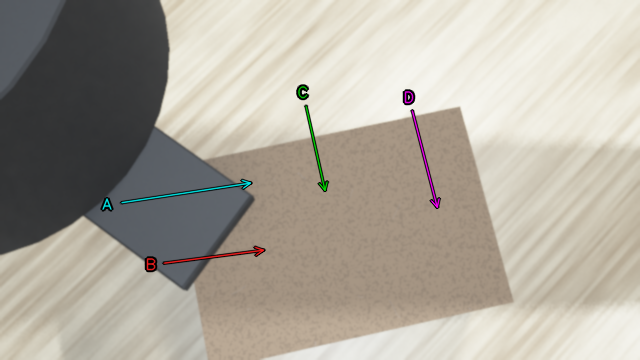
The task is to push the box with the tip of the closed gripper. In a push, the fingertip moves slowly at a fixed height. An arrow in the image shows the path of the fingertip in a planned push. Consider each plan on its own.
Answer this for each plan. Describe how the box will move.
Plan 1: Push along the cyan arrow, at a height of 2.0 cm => It slides, and turns clockwise by about 15° (seen from above).
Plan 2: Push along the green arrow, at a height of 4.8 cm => It slides along with almost no turn.
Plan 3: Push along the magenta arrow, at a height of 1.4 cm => It slides, and turns clockwise by about 30° (seen from above).
